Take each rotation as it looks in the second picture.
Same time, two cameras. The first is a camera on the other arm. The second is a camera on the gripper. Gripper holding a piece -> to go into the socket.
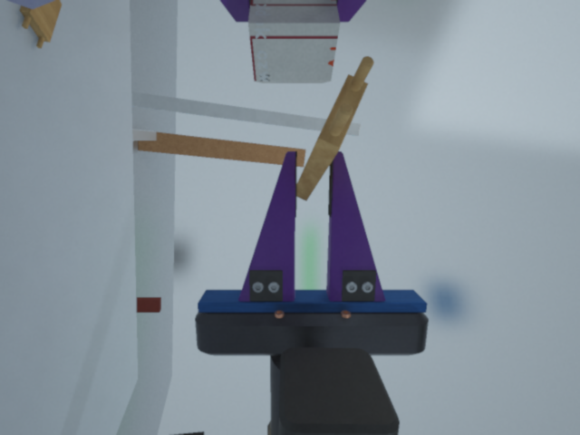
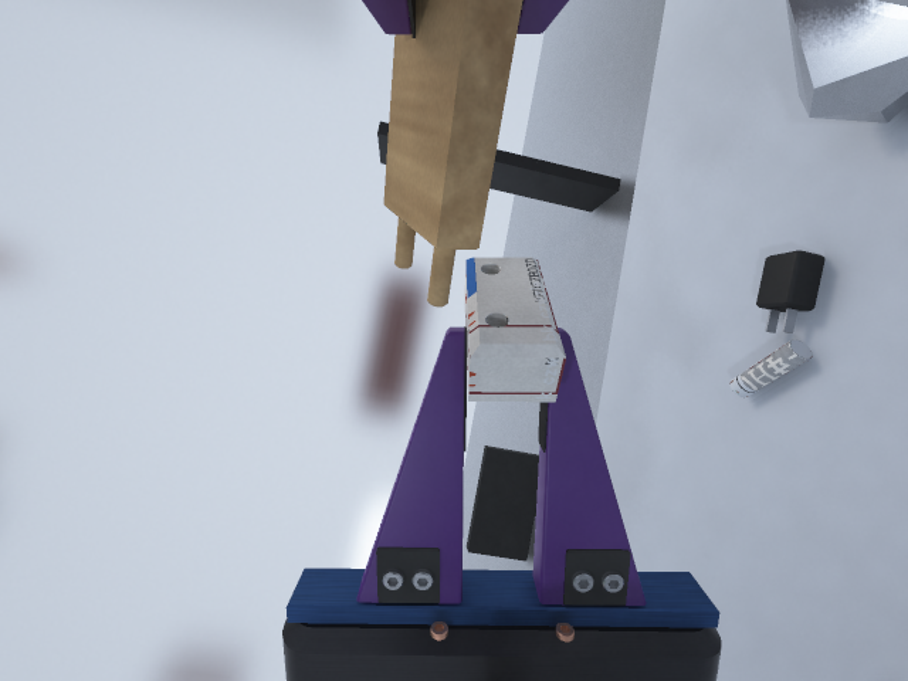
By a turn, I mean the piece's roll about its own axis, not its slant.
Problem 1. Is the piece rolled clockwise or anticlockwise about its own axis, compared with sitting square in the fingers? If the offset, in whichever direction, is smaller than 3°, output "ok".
Anticlockwise
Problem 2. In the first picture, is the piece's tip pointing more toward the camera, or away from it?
Toward
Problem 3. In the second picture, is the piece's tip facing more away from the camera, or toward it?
Away
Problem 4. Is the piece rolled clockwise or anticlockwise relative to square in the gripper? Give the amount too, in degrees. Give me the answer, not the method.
24° anticlockwise
